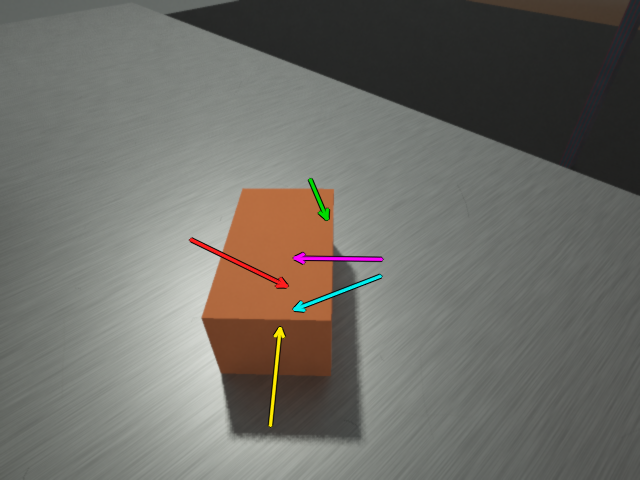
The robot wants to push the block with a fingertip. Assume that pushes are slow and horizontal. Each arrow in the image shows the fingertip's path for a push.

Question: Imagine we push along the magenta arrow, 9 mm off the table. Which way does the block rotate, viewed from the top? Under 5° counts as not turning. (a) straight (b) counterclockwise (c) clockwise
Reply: b

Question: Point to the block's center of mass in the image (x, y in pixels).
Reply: [282, 272]
